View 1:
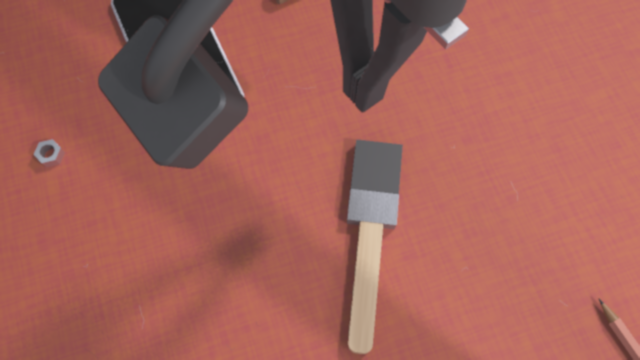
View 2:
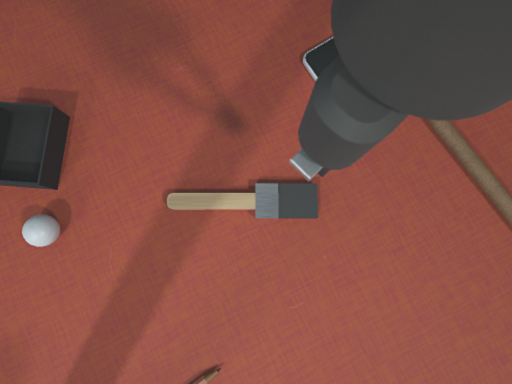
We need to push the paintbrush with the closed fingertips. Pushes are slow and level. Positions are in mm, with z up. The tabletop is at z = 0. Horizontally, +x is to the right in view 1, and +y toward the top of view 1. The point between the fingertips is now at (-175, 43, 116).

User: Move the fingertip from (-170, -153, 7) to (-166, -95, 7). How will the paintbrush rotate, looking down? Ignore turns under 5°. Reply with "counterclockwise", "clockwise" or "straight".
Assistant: straight
